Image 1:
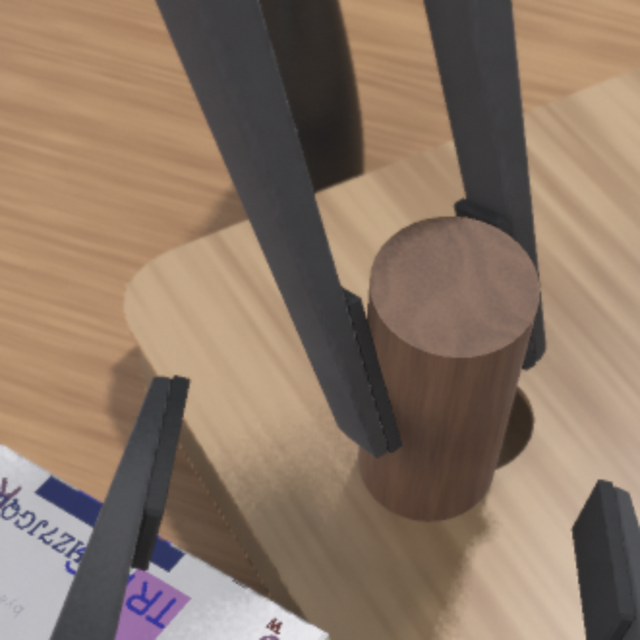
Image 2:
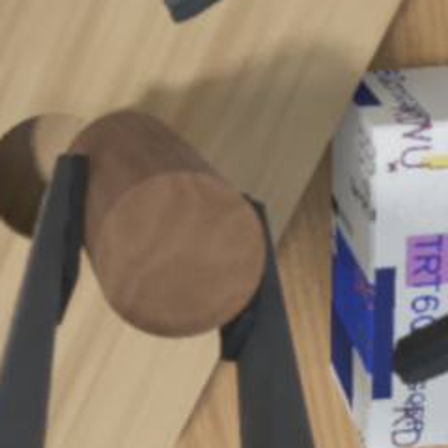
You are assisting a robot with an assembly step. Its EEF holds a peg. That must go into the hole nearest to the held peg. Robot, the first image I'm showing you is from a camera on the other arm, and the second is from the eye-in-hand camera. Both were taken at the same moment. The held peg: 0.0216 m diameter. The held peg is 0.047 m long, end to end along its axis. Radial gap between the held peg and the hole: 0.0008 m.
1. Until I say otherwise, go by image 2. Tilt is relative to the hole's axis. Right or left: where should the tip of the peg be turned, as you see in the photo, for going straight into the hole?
right

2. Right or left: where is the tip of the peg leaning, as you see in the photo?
left

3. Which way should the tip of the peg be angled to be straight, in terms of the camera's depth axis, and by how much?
Toward the camera, 9°

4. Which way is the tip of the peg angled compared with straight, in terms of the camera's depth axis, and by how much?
Away from the camera, 9°

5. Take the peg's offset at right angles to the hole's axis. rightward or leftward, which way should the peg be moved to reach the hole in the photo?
leftward

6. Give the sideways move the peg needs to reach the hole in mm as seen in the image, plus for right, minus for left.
-11 mm

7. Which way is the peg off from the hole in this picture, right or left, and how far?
Right, 11 mm
